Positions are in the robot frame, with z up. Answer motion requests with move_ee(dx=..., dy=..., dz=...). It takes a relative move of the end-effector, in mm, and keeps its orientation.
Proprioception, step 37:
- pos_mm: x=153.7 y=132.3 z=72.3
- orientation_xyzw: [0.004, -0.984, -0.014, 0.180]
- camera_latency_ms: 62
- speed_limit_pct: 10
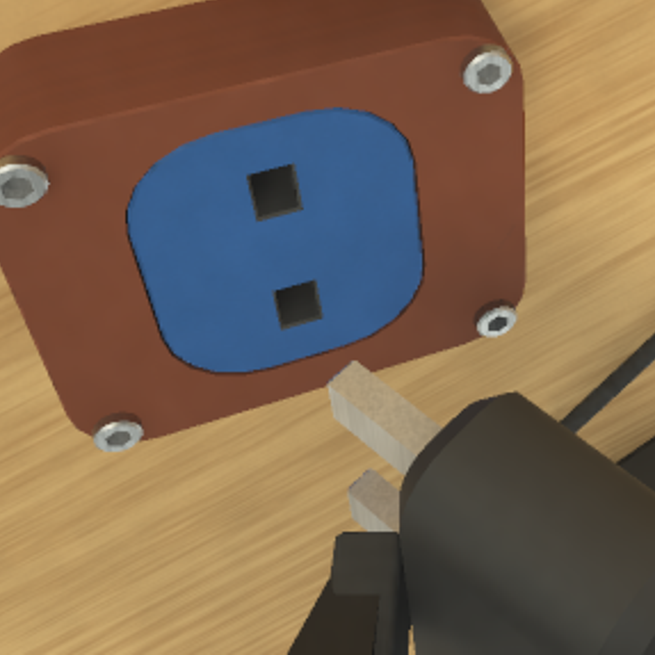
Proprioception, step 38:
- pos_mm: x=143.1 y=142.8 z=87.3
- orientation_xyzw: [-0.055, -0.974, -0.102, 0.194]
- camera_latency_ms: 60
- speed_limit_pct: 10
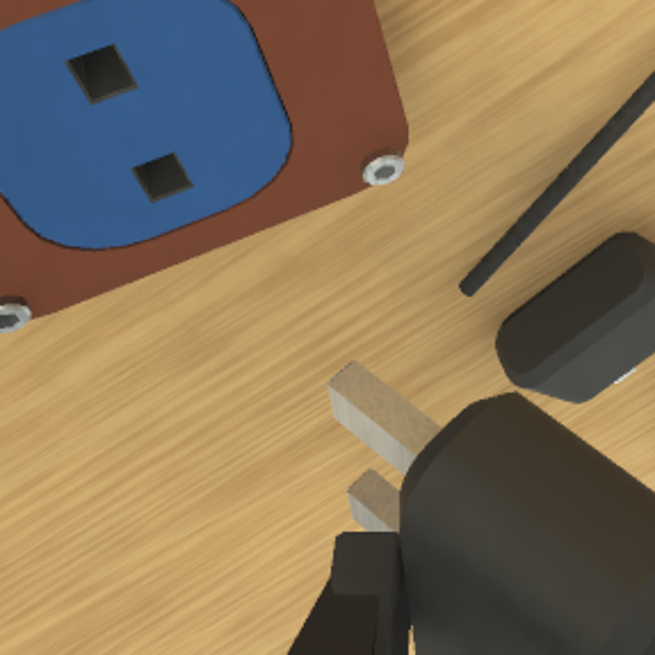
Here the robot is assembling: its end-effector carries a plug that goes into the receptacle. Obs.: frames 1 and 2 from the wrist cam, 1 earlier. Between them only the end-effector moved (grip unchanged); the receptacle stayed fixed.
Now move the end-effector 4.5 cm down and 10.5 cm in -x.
move_ee(dx=-105.0, dy=0.0, dz=-45.0)

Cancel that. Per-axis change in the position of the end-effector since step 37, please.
x=-10.6 y=10.5 z=15.0

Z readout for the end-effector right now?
87.3 mm
